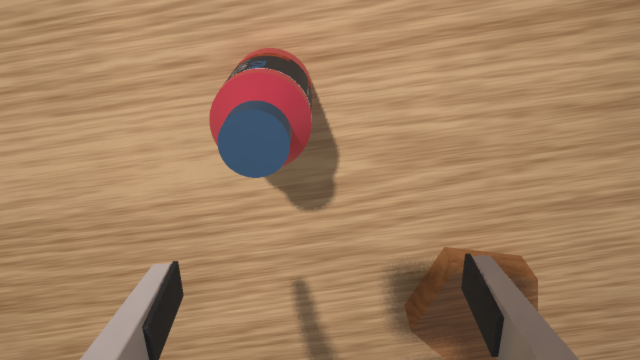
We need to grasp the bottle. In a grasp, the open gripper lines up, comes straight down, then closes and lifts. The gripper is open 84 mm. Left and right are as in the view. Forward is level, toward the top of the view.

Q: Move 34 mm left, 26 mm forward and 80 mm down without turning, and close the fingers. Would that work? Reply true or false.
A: true

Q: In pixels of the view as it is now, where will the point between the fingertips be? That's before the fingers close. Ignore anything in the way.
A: (238, 114)
